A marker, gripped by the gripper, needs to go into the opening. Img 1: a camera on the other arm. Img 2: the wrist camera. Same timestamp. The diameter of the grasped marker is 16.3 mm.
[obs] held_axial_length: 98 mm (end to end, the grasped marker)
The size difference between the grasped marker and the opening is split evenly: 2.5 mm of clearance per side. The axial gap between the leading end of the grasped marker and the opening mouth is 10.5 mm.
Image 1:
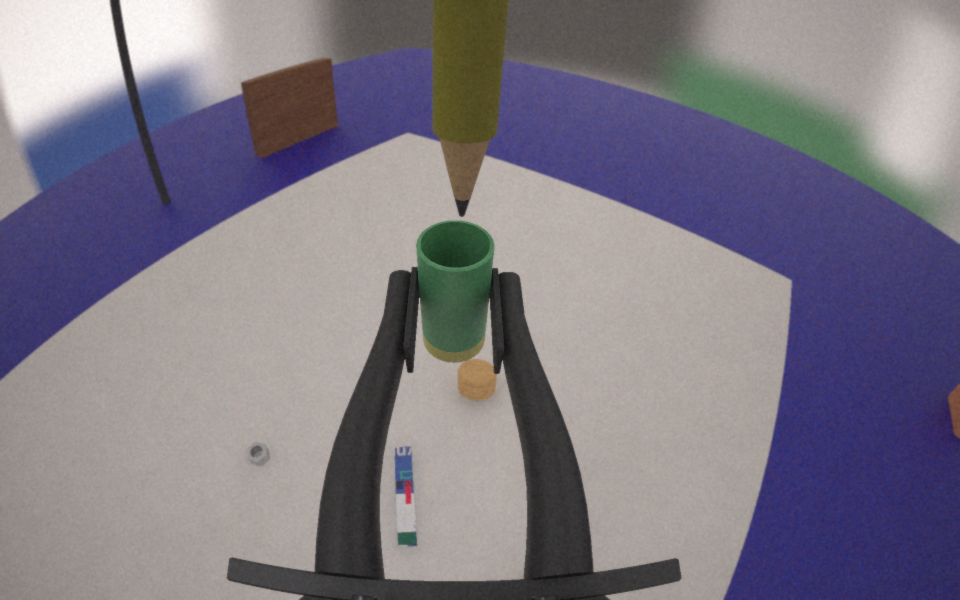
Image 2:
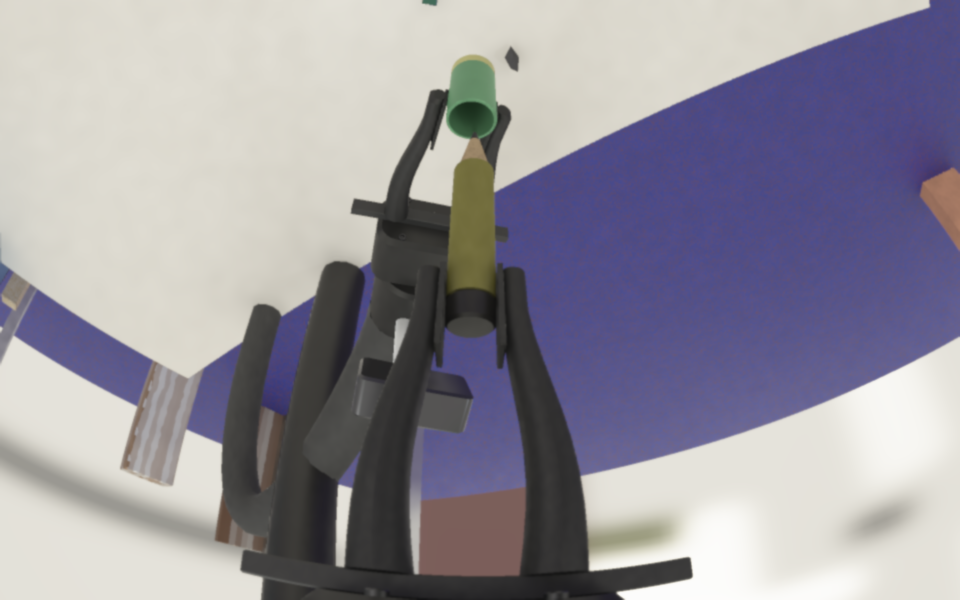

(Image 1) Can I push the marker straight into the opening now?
Yes. It's lined up and straight, so slide it straight in.
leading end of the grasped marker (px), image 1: (461, 215)
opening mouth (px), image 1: (455, 243)
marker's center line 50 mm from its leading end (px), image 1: (468, 44)
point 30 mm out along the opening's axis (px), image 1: (457, 157)
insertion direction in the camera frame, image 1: [-0.05, 0.67, 0.74]
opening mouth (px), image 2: (471, 120)
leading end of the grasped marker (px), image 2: (474, 133)
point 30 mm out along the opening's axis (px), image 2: (469, 160)
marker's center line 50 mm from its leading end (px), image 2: (472, 212)
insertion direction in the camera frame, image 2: [0.01, -0.86, 0.52]
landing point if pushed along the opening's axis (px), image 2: (475, 120)
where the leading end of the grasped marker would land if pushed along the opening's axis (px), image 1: (460, 242)
